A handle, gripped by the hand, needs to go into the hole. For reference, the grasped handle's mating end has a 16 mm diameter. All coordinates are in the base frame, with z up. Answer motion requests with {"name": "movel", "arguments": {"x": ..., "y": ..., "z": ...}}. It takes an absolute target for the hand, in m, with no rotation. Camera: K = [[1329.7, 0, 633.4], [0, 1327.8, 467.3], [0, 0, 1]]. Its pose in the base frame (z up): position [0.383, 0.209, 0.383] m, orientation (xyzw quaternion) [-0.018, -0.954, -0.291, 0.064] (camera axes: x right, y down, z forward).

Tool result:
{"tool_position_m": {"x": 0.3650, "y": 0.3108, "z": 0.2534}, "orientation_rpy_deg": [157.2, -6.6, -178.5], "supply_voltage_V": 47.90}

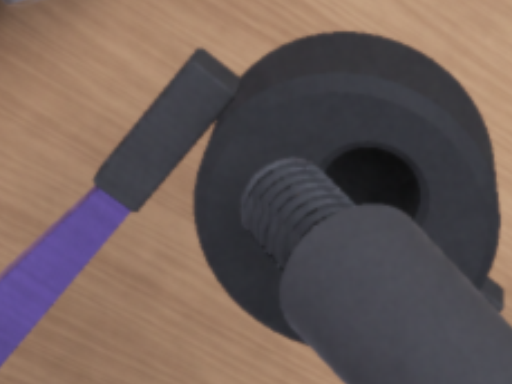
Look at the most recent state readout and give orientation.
[157.2, -6.6, -178.5]
